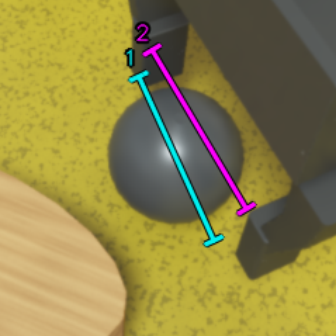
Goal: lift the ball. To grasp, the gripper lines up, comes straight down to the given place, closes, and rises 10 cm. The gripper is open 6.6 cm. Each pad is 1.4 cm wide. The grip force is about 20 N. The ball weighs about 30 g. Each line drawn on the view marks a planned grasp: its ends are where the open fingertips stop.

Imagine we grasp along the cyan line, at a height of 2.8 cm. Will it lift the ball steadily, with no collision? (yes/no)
yes
